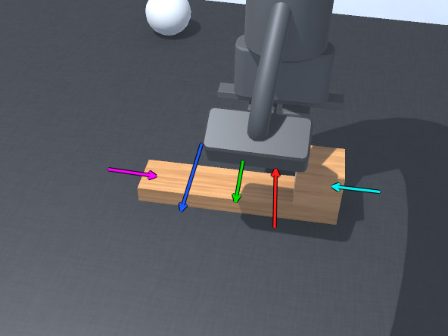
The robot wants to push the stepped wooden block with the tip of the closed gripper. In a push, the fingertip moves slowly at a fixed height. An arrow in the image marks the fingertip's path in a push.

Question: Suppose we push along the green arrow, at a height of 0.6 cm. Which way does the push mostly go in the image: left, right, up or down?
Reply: down

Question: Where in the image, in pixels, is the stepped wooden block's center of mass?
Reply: [266, 186]

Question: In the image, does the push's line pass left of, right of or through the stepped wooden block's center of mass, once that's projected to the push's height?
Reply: Left of it

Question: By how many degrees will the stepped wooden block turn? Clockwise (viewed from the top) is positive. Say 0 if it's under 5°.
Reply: -34
